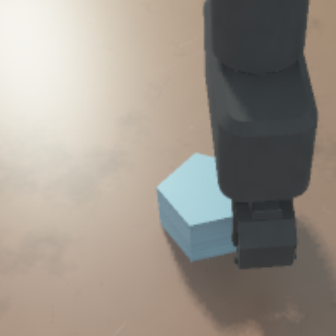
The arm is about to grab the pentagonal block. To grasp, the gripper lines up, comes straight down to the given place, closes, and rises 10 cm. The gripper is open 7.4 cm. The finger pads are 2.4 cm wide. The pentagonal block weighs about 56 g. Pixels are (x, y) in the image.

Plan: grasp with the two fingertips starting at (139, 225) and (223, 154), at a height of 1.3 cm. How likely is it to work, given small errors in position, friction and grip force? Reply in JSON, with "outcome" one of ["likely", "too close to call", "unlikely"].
{"outcome": "likely"}
